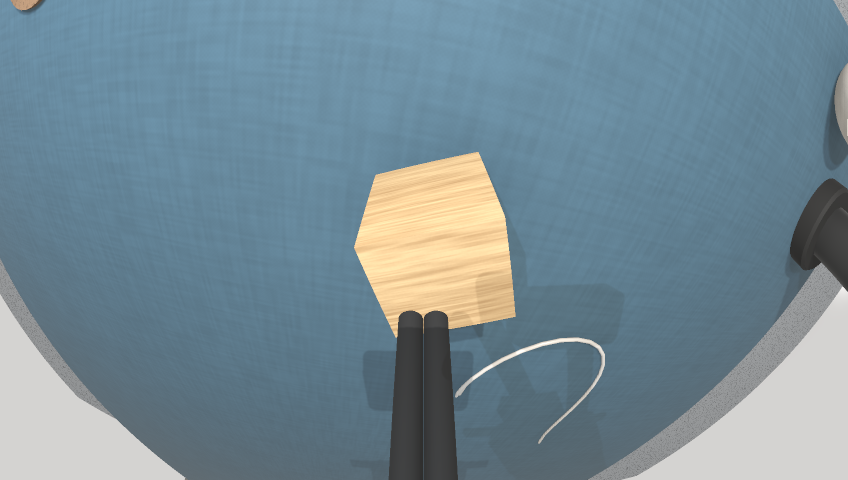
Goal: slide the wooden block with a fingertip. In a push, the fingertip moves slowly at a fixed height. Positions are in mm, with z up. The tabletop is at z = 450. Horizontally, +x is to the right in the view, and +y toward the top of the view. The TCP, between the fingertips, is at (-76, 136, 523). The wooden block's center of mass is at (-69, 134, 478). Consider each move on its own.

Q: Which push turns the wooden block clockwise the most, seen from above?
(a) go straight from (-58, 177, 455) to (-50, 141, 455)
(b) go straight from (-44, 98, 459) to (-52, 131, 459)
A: (a)
